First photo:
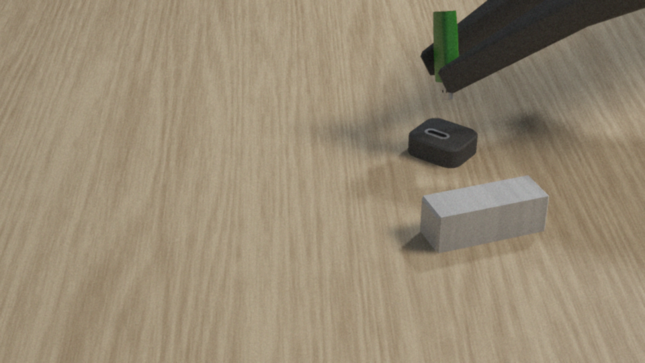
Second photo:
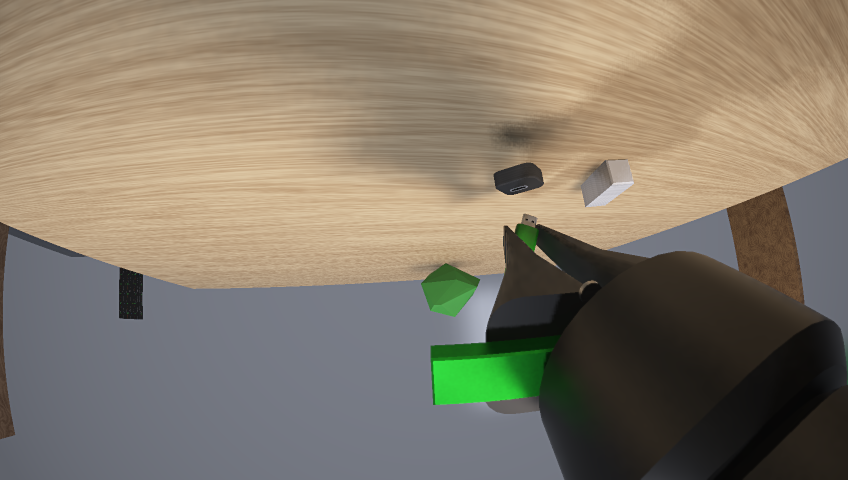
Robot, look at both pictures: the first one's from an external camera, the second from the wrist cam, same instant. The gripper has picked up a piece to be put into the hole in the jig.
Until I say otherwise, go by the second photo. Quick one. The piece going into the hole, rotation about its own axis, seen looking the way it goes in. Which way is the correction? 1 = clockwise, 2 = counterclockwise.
2

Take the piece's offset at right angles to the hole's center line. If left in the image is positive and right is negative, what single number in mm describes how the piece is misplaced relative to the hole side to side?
-3.7 mm

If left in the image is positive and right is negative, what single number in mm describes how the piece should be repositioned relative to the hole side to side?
+3.7 mm

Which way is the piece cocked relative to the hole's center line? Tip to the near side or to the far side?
Far side

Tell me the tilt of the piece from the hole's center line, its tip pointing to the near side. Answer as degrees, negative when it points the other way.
-11

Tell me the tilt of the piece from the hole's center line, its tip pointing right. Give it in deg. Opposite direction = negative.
21

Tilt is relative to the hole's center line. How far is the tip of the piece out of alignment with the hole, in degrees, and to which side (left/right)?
21 degrees, right

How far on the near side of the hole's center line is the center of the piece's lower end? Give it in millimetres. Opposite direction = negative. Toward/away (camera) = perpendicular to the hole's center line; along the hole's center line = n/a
1.2
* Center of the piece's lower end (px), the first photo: (447, 99)
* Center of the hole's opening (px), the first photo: (437, 133)
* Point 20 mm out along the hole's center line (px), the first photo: (440, 90)
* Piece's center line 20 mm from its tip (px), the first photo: (445, 49)
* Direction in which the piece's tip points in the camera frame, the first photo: [0.05, 0.99, 0.14]
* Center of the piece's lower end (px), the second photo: (530, 215)
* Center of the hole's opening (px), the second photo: (518, 188)
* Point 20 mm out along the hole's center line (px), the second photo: (524, 222)
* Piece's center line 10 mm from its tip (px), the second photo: (526, 232)
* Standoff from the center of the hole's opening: 17.0 mm
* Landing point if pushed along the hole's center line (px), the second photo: (525, 186)
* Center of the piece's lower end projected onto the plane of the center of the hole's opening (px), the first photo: (445, 136)
